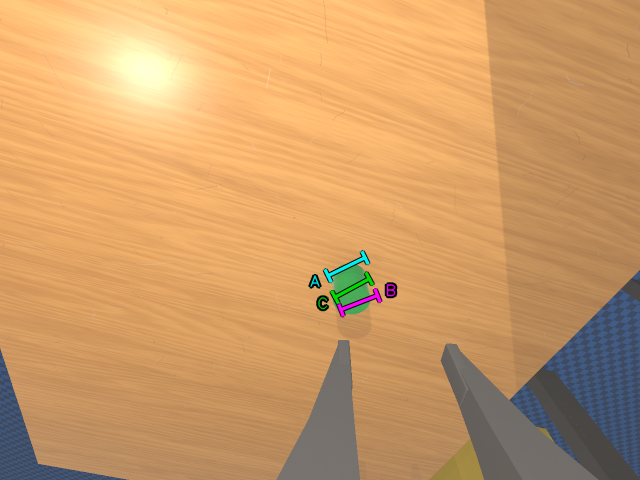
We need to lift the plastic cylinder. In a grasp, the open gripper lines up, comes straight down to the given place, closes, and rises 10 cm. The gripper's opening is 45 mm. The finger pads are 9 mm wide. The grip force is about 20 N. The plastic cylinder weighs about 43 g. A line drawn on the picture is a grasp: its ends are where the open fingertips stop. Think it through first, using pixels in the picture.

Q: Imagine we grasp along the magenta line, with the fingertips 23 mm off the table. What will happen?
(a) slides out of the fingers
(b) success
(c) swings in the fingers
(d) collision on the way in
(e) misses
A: Open fingertips: (340, 309) and (377, 295)
Way in: clear.
The fingers overlap it by 17 mm from their tips.
They meet a corner or a slope.
That's too steep for friction to hold.
Answer: a
